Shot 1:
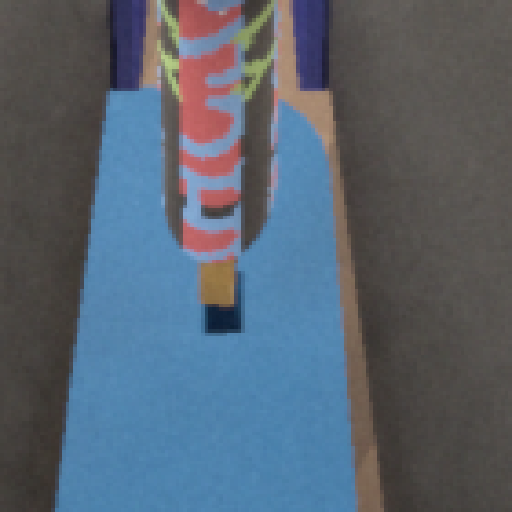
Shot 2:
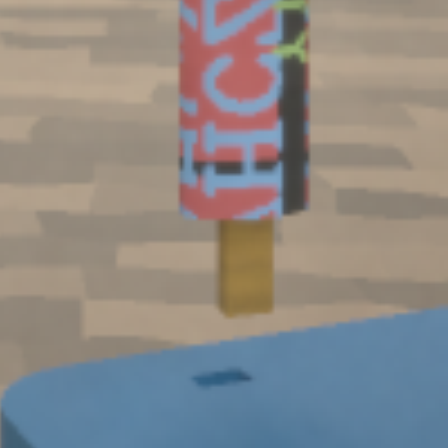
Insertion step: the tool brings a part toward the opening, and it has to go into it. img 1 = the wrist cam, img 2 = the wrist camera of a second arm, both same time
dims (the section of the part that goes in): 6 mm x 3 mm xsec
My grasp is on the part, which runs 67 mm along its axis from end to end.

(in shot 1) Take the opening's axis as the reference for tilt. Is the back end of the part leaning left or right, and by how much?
Right, 2°
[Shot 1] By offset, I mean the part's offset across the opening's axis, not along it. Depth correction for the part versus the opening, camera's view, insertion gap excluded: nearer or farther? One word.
farther
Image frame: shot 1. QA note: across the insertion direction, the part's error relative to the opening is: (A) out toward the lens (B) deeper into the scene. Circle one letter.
A
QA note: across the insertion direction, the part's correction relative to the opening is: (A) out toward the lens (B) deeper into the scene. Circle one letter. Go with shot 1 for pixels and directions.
B
